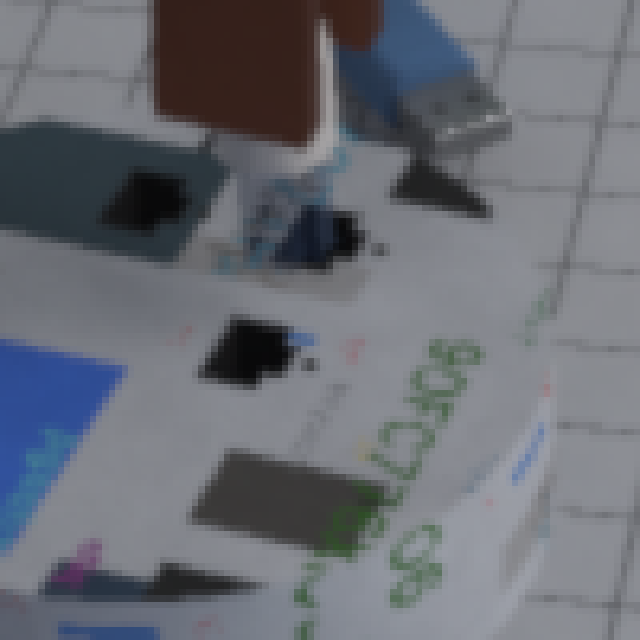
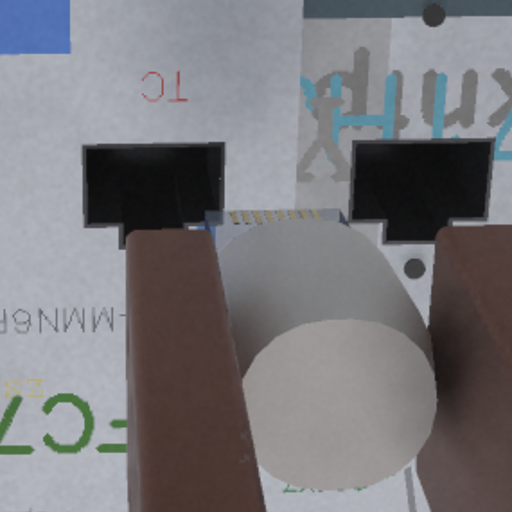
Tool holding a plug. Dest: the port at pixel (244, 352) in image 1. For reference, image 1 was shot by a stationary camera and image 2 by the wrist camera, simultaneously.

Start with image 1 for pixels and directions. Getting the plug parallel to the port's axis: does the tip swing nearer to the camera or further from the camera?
Further
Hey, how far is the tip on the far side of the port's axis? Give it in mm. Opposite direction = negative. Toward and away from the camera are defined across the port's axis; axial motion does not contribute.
8.1
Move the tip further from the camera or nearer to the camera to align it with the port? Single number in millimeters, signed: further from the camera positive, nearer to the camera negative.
-8.1
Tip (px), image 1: (286, 244)
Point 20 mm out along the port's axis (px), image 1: (239, 224)
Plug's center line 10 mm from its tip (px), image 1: (280, 178)
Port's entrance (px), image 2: (153, 185)
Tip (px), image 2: (270, 245)
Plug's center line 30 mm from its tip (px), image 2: (327, 382)
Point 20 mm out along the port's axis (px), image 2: (164, 266)
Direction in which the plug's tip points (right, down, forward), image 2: [-0.02, -0.35, 0.94]
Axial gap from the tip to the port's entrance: 10.4 mm
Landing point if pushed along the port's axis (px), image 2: (258, 205)
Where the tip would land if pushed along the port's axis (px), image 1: (289, 310)
